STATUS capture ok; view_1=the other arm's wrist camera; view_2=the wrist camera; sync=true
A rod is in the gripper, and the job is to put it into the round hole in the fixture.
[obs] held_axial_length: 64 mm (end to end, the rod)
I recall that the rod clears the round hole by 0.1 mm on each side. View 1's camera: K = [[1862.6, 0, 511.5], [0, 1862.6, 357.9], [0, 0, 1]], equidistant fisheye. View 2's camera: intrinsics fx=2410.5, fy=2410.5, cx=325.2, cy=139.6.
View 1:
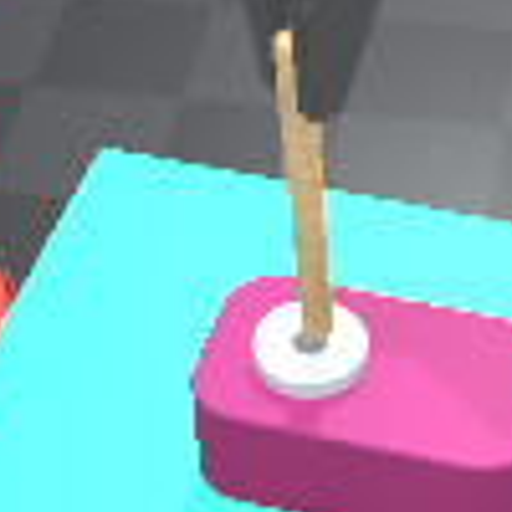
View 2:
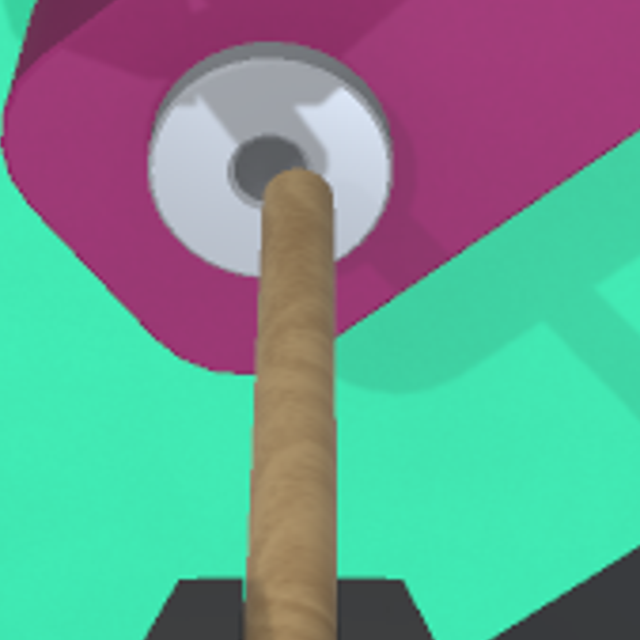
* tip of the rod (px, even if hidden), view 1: [318, 330]
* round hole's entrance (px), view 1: [310, 340]
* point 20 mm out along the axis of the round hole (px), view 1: [307, 256]
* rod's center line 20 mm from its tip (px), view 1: [310, 248]
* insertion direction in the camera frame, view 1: [-0.06, 0.68, 0.73]
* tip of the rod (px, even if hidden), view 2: [298, 196]
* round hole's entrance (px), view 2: [270, 173]
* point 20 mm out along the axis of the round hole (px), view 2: [264, 292]
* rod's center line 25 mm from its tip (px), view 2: [295, 372]
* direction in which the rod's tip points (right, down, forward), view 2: [0.00, -0.48, 0.88]
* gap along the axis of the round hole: 4.4 mm
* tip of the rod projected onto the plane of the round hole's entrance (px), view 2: [298, 172]
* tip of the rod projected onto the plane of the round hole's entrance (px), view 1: [318, 348]

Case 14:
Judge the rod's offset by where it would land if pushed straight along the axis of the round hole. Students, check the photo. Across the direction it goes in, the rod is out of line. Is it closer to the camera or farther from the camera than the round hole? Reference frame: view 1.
Closer

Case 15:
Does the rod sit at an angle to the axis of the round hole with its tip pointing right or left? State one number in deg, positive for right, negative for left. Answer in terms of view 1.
3

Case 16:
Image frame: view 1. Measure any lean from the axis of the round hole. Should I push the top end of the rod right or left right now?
Right

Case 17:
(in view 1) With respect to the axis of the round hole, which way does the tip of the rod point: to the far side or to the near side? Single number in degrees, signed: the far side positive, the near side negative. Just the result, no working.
2

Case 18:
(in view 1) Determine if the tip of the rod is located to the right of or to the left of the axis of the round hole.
right

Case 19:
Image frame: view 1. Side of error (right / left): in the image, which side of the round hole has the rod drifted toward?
Right
